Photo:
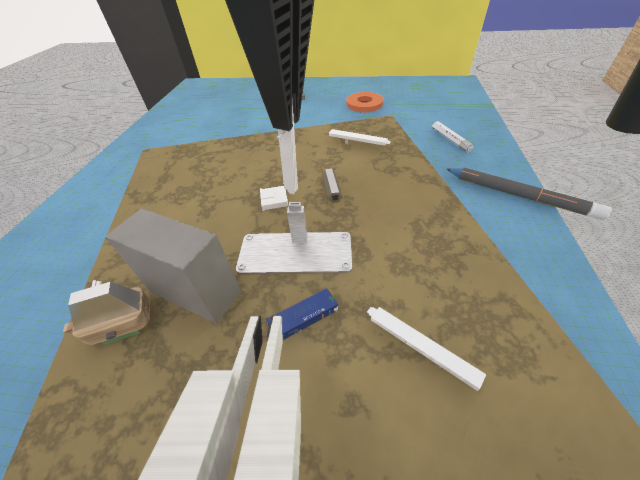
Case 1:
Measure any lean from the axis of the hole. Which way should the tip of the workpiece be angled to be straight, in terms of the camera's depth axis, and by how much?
Toward the camera, 3.4°

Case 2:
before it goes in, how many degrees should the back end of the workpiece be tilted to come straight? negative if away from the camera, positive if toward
-3.4°

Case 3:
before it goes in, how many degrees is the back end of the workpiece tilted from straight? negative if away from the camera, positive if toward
+3.4°

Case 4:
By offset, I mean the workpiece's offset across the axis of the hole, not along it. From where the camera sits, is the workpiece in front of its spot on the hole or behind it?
behind

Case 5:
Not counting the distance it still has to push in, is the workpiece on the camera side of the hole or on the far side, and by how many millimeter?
On the far side, 7.0 mm.

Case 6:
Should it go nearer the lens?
Yes

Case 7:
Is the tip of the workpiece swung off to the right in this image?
No.

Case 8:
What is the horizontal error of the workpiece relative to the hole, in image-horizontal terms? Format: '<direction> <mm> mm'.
left 1.3 mm

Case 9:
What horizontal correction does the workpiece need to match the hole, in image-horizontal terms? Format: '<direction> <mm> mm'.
right 1.3 mm
